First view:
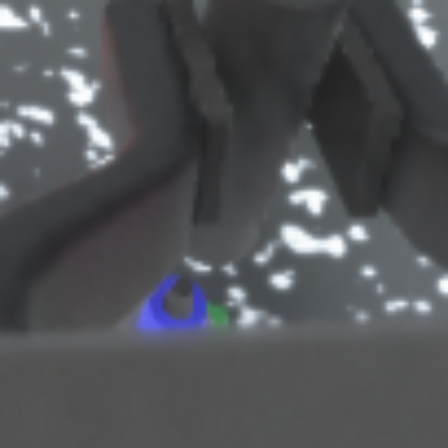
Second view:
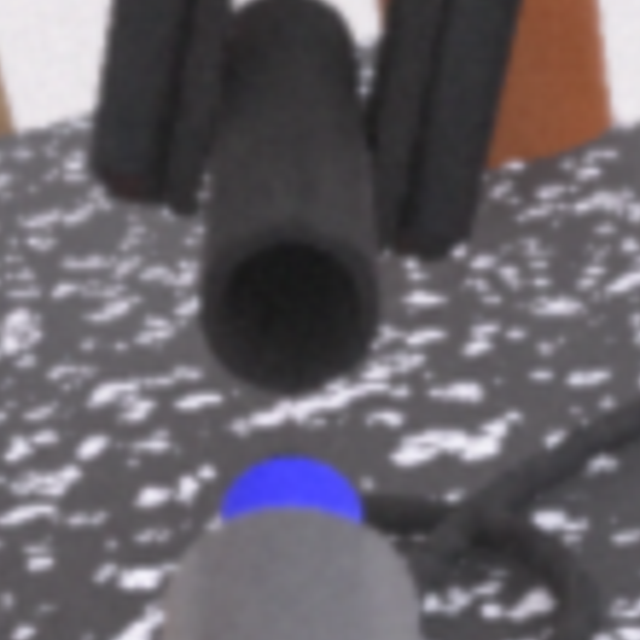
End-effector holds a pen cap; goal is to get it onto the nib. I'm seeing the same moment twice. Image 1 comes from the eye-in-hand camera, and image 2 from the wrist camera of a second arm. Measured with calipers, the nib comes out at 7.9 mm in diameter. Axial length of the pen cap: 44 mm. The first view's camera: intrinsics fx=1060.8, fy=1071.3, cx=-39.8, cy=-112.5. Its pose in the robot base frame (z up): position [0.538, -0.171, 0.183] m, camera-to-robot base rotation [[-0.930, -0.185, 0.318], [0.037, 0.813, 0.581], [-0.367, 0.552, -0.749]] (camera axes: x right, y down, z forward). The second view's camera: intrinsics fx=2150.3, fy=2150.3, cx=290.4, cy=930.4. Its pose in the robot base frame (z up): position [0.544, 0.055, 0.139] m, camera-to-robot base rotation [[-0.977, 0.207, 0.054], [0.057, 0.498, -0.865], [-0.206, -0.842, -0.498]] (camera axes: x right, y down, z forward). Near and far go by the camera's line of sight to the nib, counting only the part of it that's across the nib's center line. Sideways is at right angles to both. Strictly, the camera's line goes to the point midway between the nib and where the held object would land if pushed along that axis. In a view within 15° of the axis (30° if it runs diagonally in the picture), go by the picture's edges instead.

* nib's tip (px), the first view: (184, 287)
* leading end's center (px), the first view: (207, 219)
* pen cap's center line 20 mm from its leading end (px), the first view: (238, 119)
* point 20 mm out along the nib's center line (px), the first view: (209, 212)
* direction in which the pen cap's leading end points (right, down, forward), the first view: [0.02, 0.70, 0.72]
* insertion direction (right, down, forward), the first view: [0.01, 0.67, 0.74]
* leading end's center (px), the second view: (290, 311)
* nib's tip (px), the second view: (290, 468)
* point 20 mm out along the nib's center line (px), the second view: (290, 299)
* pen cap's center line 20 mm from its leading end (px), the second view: (288, 184)
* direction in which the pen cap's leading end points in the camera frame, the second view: [0.01, 0.64, -0.77]
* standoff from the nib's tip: 18 mm
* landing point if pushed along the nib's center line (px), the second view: (290, 467)
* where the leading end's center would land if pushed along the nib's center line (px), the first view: (183, 287)
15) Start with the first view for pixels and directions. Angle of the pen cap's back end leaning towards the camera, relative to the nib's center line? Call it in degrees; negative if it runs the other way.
-1
